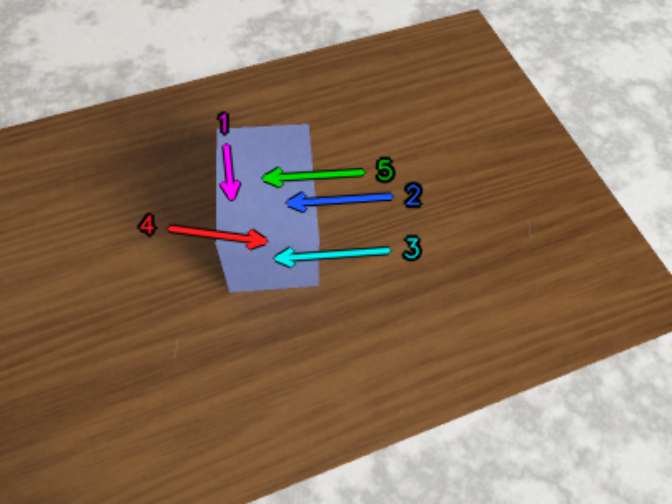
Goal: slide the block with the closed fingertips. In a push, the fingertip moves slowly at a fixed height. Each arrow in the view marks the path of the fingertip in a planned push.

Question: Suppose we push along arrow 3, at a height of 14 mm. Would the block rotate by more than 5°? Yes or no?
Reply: Yes
